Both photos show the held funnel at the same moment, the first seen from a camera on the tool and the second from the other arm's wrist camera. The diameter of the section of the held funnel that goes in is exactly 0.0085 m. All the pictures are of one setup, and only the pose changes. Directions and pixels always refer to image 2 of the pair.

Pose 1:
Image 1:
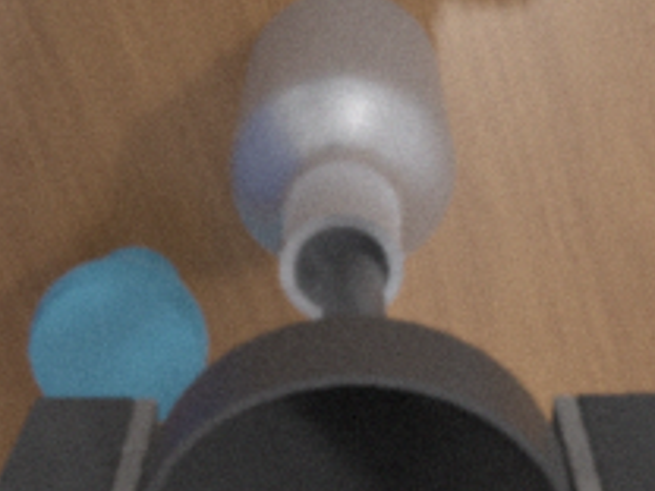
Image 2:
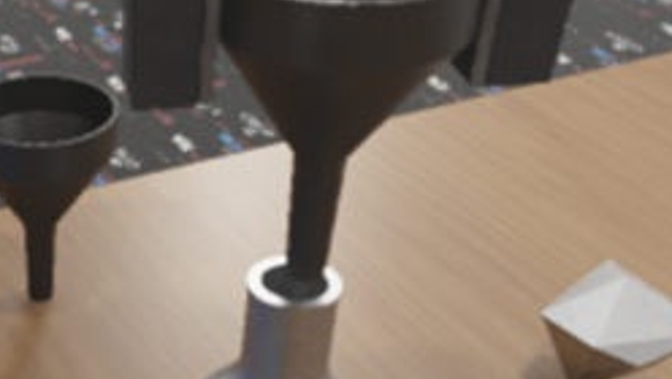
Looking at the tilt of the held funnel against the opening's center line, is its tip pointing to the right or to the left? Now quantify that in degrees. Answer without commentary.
0°
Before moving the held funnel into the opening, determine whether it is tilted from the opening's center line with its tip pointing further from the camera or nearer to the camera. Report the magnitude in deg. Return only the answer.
0°

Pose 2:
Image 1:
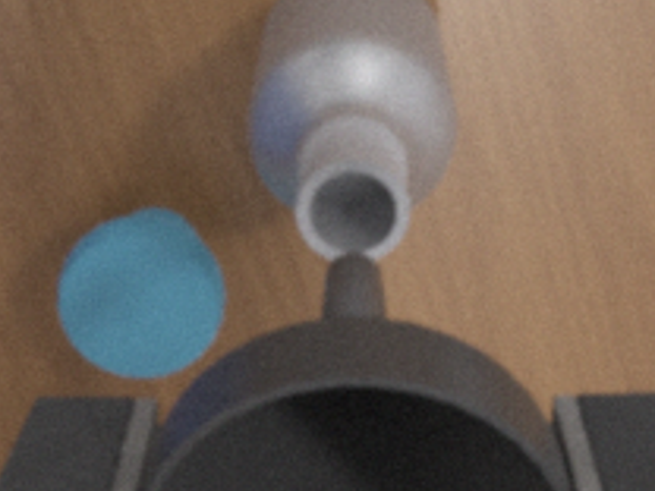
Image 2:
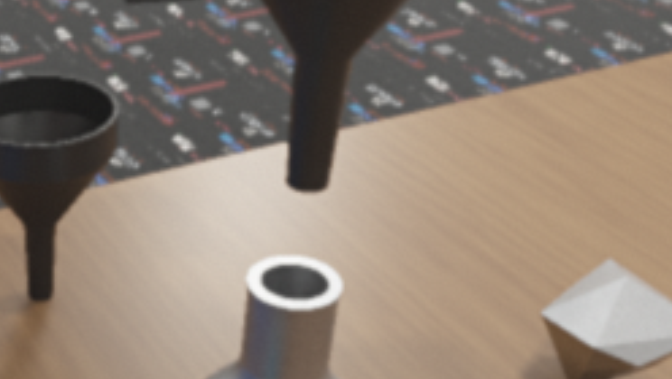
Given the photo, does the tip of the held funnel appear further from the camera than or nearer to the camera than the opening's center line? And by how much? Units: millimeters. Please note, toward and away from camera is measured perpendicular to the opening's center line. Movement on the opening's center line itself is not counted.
0 mm
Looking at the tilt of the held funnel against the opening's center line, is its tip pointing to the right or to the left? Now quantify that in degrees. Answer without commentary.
0°
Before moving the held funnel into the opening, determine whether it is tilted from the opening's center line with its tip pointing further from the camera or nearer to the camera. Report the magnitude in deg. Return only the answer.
0°

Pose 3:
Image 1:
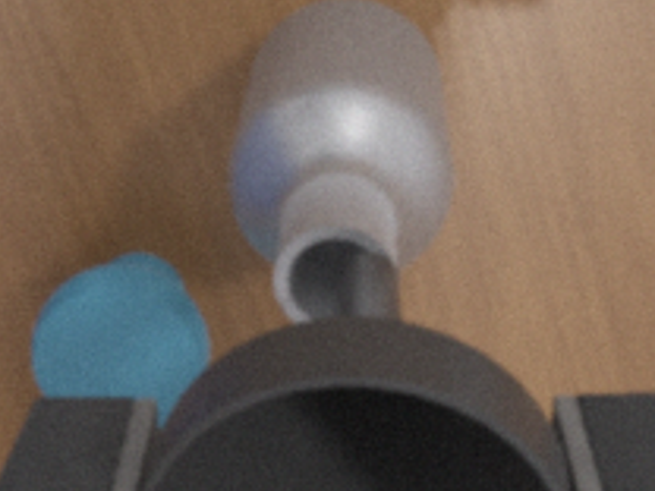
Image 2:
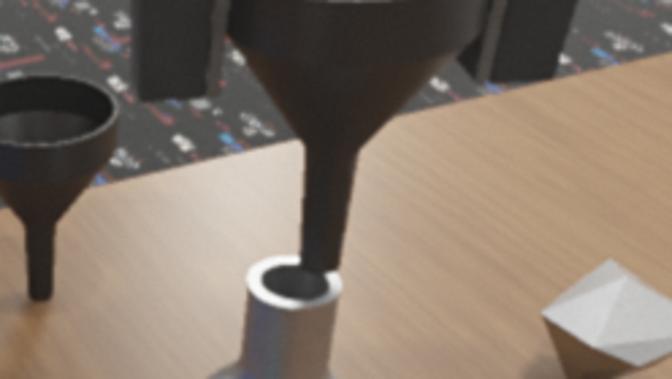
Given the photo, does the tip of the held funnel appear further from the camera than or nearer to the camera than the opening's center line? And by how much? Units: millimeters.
3 mm further
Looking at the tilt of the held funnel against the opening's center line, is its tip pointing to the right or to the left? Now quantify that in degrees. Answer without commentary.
1° right
